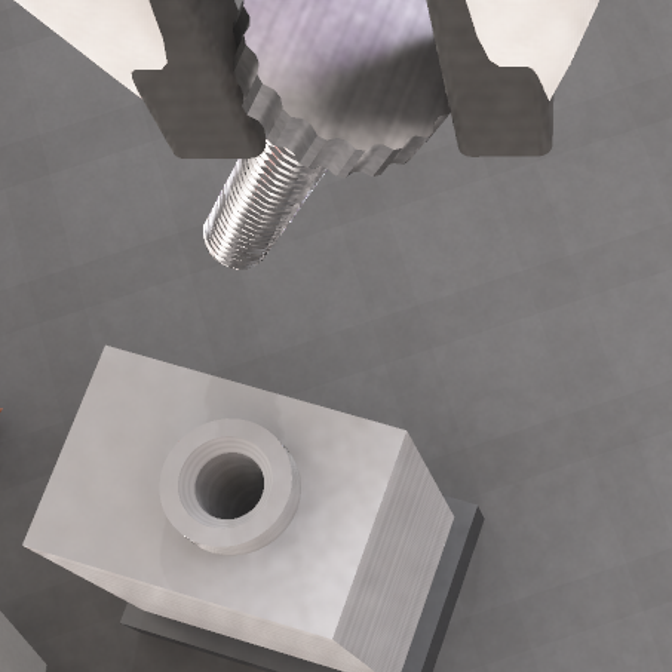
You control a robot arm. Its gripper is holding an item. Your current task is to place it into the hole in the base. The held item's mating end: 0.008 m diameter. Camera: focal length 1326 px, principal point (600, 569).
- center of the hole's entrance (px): (225, 482)
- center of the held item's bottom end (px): (235, 239)
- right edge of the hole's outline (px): (260, 481)
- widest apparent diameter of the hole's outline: 72 px
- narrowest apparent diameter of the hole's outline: 65 px
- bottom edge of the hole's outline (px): (223, 516)
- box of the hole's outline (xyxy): [190, 448, 260, 515]
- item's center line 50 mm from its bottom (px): (351, 51)
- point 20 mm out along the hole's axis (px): (163, 424)
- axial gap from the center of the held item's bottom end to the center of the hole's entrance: 3.6 mm
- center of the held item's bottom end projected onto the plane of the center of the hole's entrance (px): (245, 253)

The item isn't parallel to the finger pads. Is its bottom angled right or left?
left

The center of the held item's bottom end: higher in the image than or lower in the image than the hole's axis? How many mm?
higher, 29.3 mm

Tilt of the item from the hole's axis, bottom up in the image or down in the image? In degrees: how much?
up, 6 degrees

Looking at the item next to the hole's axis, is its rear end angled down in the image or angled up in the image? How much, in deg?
down, 6 degrees

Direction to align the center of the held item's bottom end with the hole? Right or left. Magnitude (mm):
left, 0.5 mm

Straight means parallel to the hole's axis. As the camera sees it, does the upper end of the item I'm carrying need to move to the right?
No

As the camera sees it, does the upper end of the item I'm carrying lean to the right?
Yes
